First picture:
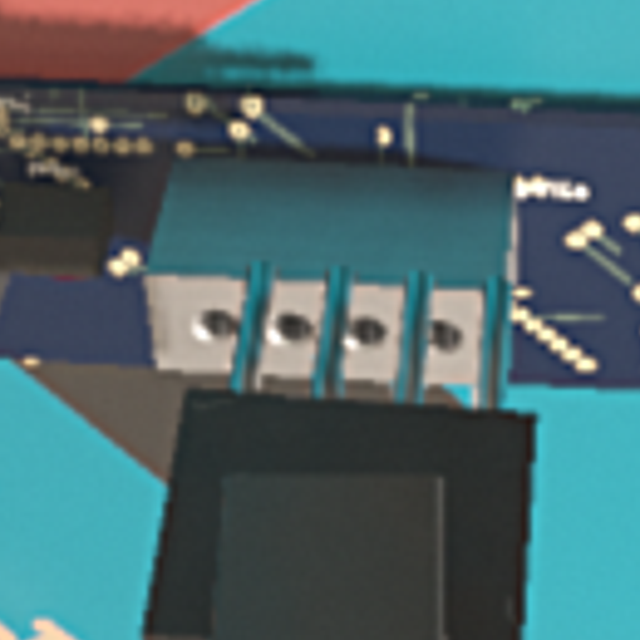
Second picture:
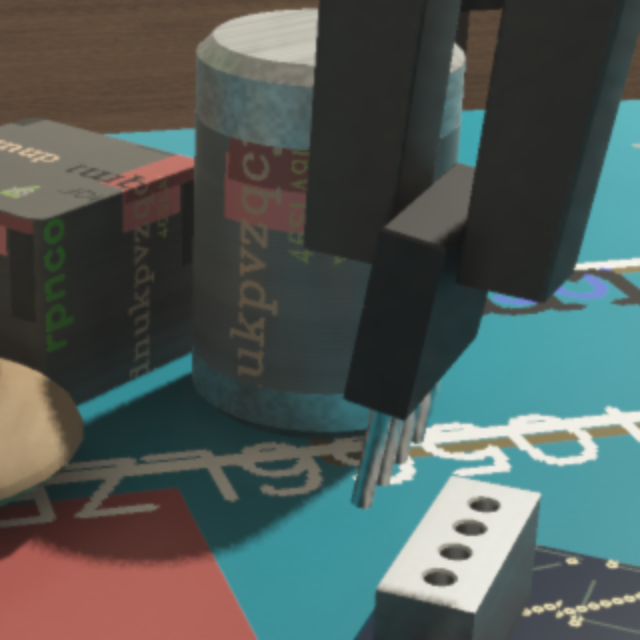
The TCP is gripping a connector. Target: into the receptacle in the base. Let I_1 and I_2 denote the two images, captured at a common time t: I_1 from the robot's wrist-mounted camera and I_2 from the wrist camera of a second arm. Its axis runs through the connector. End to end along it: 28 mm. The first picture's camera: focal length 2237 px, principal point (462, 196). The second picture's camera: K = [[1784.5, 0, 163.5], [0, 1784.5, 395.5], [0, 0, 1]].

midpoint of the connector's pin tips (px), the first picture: (380, 277)
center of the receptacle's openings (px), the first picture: (328, 332)
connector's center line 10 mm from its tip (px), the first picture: (364, 407)
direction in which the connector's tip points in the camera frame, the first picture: [0.07, -0.77, 0.63]
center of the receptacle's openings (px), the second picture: (462, 539)
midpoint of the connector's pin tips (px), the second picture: (388, 469)
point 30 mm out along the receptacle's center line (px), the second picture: (488, 240)
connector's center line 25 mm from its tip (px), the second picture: (443, 236)
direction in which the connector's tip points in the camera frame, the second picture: [-0.14, 0.87, 0.48]
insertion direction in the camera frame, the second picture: [0.00, 0.91, 0.42]
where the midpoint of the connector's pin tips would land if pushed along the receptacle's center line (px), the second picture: (386, 501)
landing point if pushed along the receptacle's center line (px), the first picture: (385, 240)
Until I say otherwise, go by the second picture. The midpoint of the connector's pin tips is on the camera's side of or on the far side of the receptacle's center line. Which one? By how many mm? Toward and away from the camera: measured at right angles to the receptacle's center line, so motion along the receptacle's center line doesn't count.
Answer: far side, 6 mm
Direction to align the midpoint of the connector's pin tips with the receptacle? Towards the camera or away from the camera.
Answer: towards
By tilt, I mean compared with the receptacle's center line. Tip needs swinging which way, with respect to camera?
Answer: Toward the camera.
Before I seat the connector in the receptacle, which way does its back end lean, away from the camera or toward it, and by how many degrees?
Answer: Toward the camera, by 2 degrees.
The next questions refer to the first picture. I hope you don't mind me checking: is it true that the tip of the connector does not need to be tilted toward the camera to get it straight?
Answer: Yes
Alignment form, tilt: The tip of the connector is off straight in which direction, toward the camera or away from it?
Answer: The tip is off straight by 9° toward the camera.
